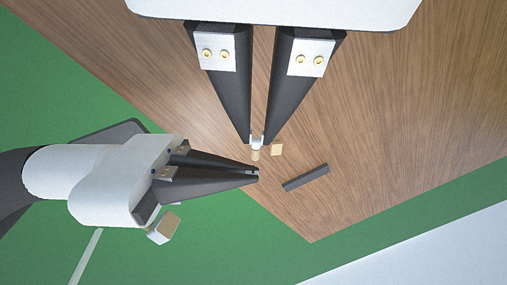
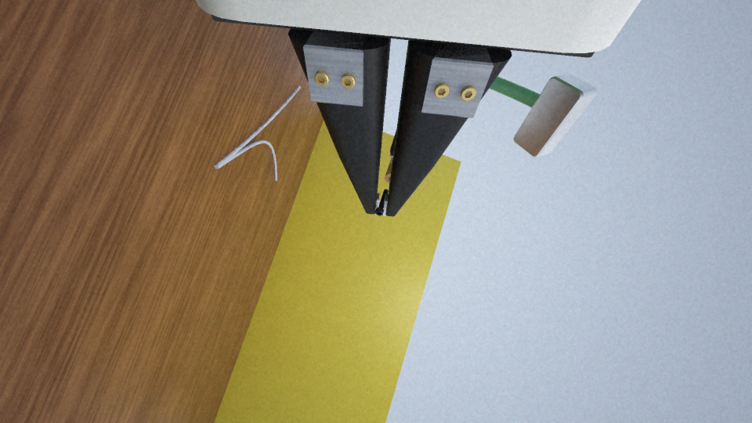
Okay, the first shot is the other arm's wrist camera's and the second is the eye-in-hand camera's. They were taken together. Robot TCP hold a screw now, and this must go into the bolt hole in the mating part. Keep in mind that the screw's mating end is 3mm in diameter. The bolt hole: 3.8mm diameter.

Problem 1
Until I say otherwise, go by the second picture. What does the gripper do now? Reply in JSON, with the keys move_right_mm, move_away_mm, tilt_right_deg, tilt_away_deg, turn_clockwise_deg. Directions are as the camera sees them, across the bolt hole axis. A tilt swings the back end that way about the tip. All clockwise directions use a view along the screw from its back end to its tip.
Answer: {"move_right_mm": 0.6, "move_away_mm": 1.0, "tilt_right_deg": 0, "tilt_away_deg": 0, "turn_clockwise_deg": 0}
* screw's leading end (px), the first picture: [253, 166]
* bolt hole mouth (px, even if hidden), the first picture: [255, 157]
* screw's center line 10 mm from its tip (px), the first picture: [252, 172]
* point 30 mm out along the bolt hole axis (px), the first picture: [253, 176]
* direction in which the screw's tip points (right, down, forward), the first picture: [0.04, -0.74, -0.67]
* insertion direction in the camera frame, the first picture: [0.04, -0.74, -0.67]
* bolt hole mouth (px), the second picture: [390, 179]
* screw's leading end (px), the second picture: [386, 190]
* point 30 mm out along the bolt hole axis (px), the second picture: [380, 210]
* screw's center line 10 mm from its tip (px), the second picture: [382, 201]
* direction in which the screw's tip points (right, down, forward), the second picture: [0.23, -0.72, 0.66]
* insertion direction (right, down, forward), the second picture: [0.23, -0.72, 0.66]
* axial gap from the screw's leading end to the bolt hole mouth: 13 mm
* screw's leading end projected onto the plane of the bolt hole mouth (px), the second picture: [390, 177]
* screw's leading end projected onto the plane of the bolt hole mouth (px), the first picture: [253, 157]
